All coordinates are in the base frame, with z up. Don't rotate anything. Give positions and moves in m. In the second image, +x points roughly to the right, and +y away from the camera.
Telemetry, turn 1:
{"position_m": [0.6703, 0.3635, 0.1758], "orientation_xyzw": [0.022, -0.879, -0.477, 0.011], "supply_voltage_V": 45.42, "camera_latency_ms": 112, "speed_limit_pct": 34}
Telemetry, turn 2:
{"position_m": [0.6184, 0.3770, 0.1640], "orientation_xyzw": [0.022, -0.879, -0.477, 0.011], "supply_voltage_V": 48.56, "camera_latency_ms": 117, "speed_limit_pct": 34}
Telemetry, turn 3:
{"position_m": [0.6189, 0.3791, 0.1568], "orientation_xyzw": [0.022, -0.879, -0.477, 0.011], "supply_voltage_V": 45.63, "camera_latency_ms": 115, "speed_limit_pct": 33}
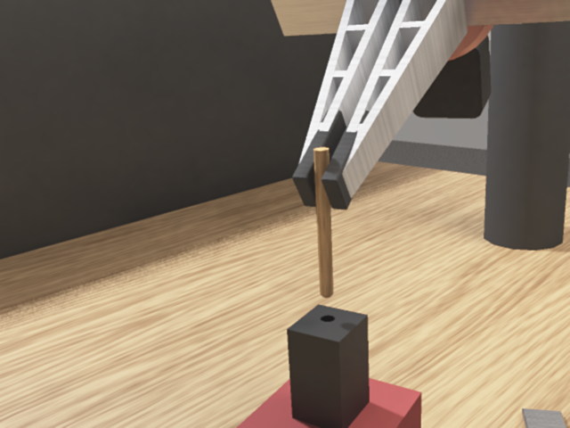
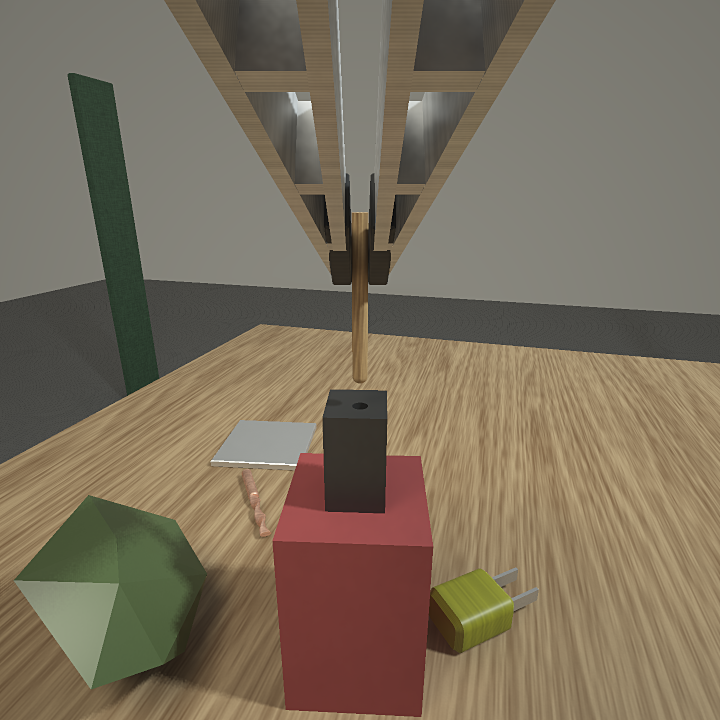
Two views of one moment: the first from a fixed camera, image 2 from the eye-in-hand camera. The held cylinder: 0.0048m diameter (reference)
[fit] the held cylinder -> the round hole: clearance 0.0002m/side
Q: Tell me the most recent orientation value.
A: [0.022, -0.879, -0.477, 0.011]
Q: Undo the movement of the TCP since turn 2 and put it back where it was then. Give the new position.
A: [0.6184, 0.3770, 0.1640]
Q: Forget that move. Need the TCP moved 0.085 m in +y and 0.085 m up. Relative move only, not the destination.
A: [0.0000, 0.0850, 0.0850]
